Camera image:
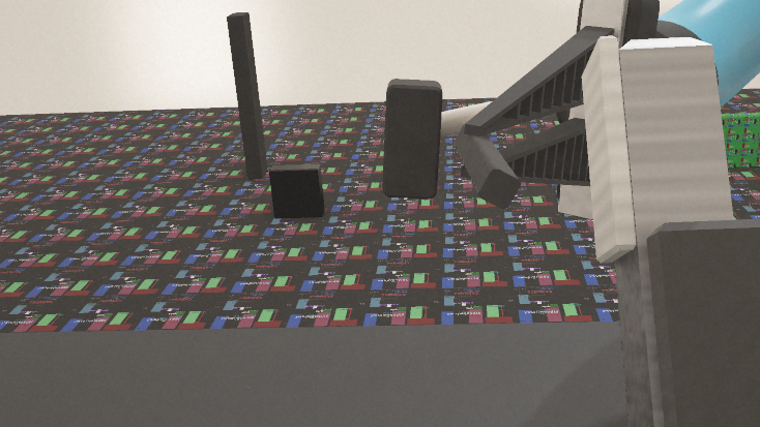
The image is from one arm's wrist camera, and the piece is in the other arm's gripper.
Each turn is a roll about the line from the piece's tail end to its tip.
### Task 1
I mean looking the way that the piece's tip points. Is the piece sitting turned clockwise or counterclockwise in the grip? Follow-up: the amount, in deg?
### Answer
counterclockwise, 24°

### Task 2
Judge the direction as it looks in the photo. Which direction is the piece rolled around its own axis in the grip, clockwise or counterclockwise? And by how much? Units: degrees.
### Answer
clockwise, 24°
